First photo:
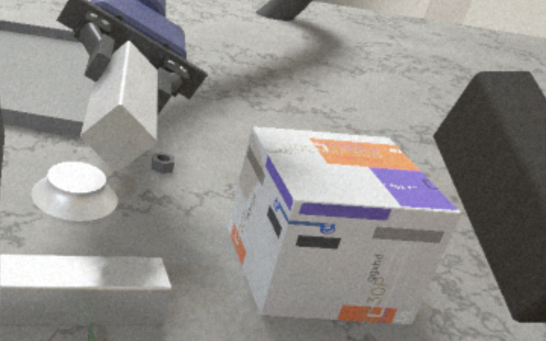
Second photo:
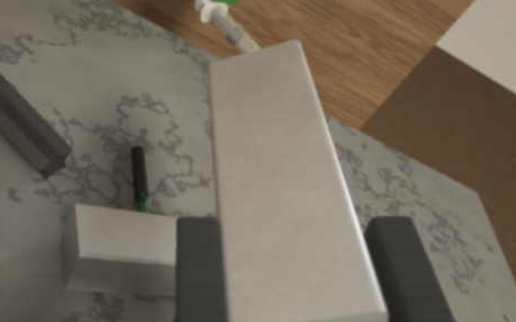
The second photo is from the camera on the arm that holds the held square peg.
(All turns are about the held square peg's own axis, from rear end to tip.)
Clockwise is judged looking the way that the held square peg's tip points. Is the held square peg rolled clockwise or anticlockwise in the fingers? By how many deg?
anticlockwise, 16°
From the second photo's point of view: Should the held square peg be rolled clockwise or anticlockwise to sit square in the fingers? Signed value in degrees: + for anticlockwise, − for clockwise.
-16
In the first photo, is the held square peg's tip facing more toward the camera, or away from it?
toward
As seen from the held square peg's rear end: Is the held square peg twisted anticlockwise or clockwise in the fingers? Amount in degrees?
anticlockwise, 16°
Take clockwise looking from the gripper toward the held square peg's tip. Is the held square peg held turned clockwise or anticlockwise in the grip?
anticlockwise
